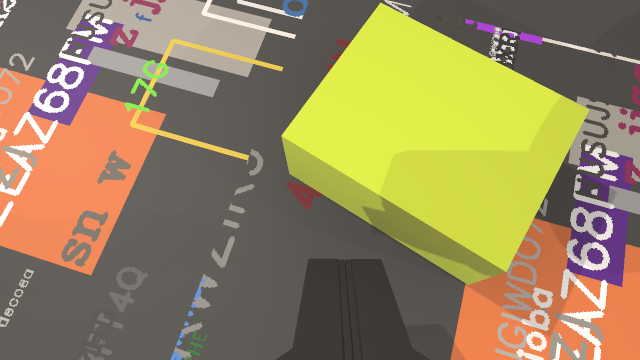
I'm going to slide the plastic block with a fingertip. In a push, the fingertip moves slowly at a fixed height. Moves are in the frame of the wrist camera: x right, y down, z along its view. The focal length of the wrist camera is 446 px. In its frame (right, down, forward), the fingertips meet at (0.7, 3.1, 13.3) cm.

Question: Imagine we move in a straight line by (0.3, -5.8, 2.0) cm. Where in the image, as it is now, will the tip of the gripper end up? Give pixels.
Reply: (349, 99)

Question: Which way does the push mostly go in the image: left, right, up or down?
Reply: up

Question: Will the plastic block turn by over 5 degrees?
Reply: Yes
